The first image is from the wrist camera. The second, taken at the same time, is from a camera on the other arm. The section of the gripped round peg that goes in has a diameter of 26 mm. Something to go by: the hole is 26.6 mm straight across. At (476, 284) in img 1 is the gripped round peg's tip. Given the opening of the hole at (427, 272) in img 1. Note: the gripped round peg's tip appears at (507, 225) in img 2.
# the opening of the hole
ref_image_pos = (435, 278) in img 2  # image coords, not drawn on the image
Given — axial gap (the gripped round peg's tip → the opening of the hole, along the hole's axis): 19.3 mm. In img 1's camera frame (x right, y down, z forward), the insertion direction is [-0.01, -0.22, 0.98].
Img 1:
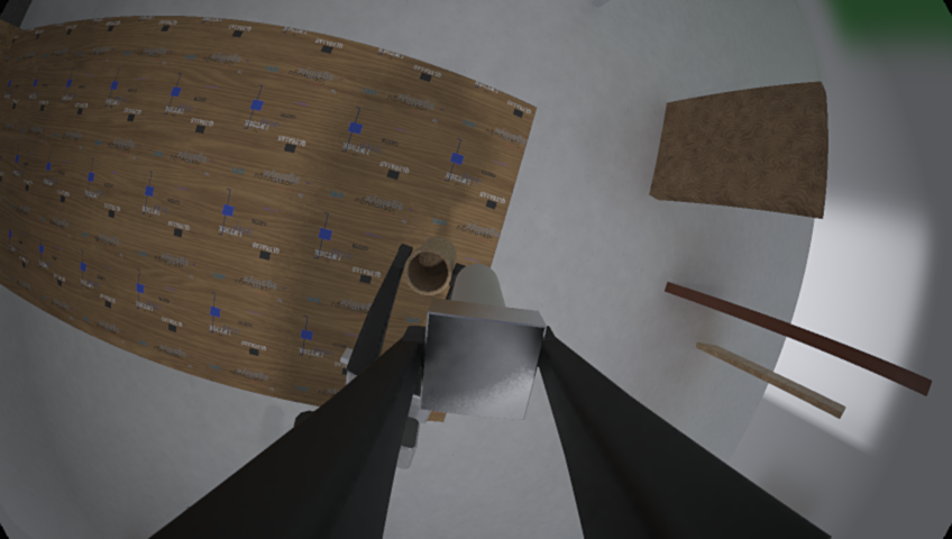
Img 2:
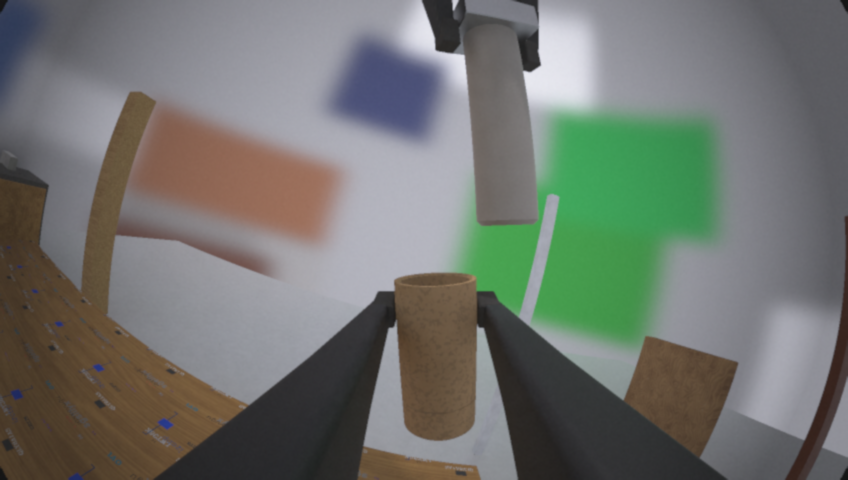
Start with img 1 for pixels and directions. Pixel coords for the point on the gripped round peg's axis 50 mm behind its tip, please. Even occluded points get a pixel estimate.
(477, 313)
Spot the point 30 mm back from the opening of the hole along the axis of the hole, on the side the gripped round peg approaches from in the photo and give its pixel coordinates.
(420, 284)
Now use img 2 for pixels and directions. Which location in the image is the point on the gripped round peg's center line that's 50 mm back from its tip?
(499, 110)
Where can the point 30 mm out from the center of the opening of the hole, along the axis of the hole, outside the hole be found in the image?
(432, 199)
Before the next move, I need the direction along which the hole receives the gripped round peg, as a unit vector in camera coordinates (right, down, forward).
[0.04, 1.00, 0.04]
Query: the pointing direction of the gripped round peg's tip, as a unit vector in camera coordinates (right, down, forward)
[0.04, 1.00, 0.04]
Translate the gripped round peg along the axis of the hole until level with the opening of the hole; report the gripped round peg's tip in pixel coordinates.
(508, 271)
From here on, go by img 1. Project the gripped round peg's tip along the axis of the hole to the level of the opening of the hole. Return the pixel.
(476, 276)
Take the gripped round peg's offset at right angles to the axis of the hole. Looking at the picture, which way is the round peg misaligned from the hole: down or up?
Down
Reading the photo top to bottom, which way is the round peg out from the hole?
Toward the bottom
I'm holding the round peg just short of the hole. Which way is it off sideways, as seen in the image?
Right.
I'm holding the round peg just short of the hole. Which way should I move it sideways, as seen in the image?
Left.
